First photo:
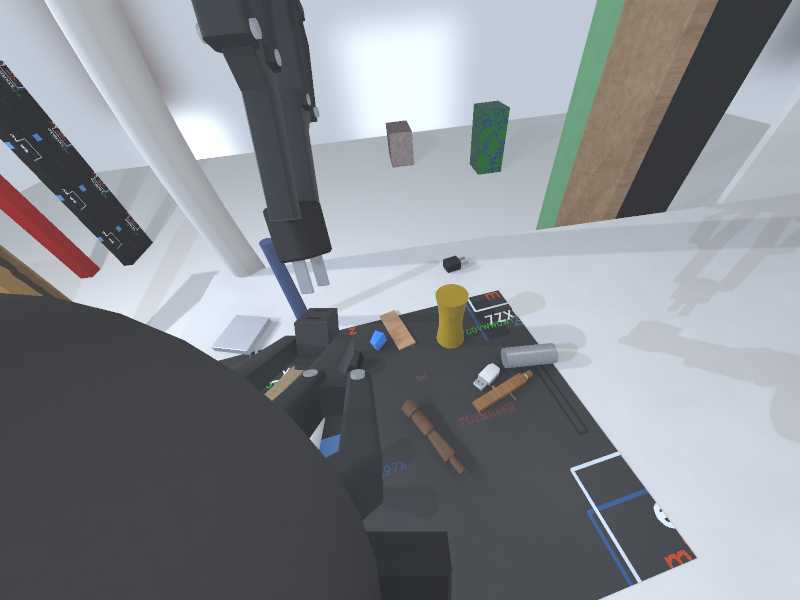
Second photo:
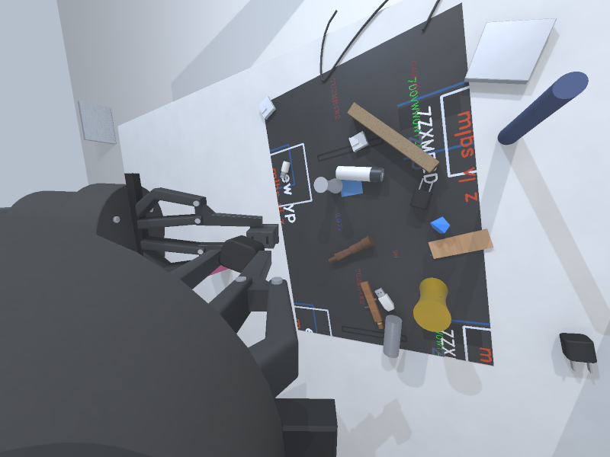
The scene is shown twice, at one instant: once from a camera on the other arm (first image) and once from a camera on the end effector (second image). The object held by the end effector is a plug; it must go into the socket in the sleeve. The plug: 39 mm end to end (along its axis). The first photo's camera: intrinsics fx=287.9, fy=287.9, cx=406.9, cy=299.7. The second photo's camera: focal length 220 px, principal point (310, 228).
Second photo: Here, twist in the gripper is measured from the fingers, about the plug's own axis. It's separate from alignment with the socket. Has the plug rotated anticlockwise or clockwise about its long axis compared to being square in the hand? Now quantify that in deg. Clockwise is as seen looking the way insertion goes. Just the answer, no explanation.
21° clockwise

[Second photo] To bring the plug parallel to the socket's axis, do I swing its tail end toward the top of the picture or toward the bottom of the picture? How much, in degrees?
10° down

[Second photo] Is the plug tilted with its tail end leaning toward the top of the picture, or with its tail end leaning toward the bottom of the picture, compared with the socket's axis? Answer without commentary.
up

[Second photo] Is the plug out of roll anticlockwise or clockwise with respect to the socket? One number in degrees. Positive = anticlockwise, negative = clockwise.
-20

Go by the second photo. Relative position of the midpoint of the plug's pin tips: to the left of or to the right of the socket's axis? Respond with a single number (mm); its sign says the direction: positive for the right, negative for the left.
-1

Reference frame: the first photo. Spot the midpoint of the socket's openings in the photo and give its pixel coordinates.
(317, 314)

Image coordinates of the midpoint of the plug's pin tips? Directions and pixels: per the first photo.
(316, 289)

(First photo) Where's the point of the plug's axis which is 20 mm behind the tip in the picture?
(304, 248)

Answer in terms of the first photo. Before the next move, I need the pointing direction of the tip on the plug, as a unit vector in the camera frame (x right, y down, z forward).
[0.19, 0.94, 0.28]

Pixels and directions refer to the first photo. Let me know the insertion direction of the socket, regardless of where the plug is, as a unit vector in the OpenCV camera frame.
[0.01, 0.97, 0.25]

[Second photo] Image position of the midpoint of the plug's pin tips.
(254, 246)

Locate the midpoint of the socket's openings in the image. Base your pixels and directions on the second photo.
(259, 240)

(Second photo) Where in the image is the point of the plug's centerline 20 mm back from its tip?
(246, 251)

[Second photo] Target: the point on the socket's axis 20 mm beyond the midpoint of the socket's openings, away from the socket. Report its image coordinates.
(254, 248)

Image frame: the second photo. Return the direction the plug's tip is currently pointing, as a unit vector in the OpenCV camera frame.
[0.03, -0.09, 1.00]

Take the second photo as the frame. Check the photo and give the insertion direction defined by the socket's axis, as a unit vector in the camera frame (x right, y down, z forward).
[0.00, -0.27, 0.96]

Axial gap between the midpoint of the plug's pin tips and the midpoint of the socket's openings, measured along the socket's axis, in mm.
13 mm

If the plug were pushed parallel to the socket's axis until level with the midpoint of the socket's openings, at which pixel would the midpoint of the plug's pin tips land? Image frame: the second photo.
(258, 241)

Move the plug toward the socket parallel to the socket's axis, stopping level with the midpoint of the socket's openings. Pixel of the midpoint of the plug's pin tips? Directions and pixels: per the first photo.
(318, 315)

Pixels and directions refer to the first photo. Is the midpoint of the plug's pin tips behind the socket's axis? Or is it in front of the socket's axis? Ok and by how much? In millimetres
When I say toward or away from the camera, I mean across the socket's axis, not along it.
2 mm in front

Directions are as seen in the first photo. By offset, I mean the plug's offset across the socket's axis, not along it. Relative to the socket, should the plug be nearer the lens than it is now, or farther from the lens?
Farther
